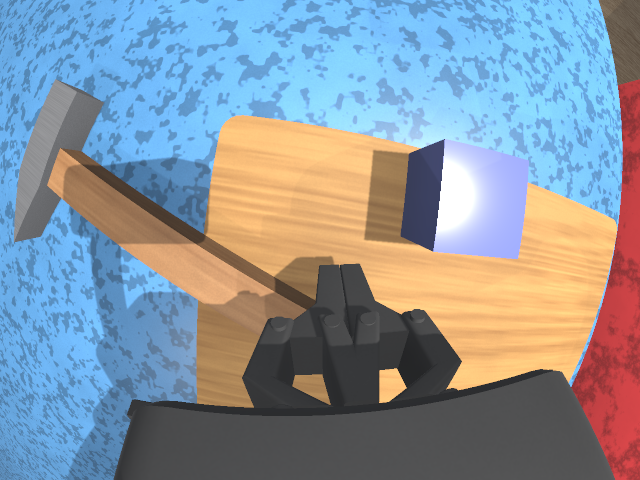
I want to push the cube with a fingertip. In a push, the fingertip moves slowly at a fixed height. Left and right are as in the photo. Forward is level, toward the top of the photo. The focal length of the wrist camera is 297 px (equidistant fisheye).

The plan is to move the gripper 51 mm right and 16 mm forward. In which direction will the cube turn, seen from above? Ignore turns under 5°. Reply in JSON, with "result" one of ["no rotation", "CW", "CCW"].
{"result": "CCW"}

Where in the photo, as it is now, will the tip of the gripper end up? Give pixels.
(460, 243)
